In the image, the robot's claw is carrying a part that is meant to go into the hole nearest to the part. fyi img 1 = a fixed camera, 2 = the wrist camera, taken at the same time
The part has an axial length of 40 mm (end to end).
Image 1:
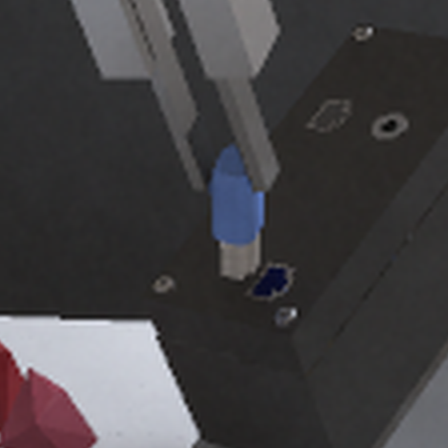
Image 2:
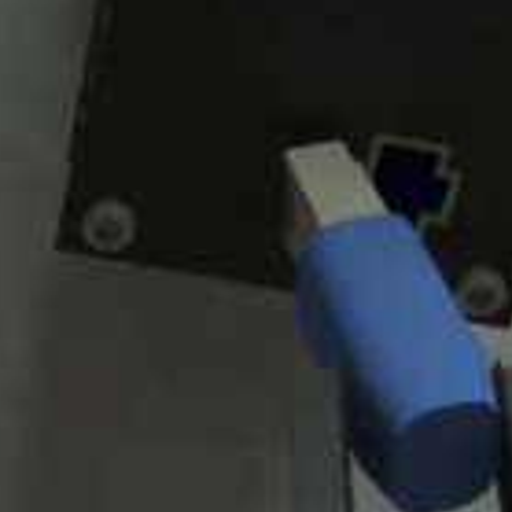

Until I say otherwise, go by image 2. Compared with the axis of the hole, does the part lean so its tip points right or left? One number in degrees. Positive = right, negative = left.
-16

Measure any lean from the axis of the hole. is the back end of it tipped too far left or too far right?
right

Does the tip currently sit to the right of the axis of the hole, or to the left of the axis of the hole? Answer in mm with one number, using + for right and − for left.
-9.7

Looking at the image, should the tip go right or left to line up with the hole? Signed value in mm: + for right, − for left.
9.7

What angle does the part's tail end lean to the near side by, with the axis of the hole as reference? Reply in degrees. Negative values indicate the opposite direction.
1

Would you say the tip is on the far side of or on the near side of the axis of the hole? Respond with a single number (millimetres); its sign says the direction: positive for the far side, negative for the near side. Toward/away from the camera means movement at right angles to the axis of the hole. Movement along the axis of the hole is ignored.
-4.0

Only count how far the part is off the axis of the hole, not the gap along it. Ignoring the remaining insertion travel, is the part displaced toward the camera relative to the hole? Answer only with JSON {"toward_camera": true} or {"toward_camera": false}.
{"toward_camera": true}

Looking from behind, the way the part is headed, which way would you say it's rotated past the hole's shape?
Counterclockwise.

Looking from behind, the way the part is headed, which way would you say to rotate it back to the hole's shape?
Clockwise.
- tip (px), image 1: (239, 264)
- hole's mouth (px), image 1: (270, 282)
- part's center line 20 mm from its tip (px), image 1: (238, 214)
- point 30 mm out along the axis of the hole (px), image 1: (241, 205)
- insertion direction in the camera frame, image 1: [0.29, 0.59, 0.76]
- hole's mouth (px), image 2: (398, 188)
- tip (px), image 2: (312, 188)
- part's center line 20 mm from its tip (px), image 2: (371, 307)
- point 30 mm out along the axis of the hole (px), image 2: (424, 391)
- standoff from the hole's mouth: 3.6 mm
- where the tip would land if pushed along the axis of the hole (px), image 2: (311, 167)
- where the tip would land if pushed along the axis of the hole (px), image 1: (242, 273)

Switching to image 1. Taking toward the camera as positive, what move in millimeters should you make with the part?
8.2 mm

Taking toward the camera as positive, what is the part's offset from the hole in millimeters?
-8.2 mm
